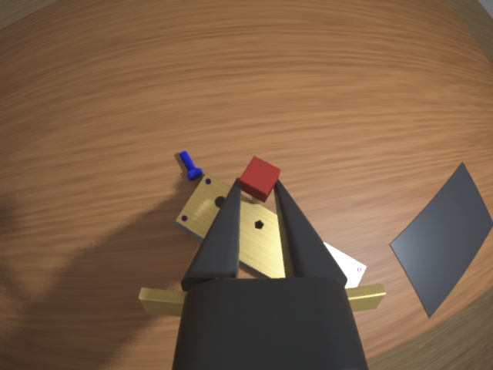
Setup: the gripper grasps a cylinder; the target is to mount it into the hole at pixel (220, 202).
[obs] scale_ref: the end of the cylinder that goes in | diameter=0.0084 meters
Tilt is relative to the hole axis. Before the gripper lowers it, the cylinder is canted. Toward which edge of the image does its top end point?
Left
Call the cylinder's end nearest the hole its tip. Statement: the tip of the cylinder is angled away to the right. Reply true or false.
true
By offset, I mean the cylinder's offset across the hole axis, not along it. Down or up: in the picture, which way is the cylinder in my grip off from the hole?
up
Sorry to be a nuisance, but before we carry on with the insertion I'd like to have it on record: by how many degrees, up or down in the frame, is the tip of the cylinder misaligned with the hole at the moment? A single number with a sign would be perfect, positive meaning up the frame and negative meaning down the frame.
-6°
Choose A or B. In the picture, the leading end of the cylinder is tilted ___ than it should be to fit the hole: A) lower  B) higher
A
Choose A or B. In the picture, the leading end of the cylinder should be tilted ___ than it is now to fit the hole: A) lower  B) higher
B
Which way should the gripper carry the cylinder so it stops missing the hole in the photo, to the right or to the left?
It should carry it to the left.
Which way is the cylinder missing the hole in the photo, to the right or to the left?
It's missing it to the right.
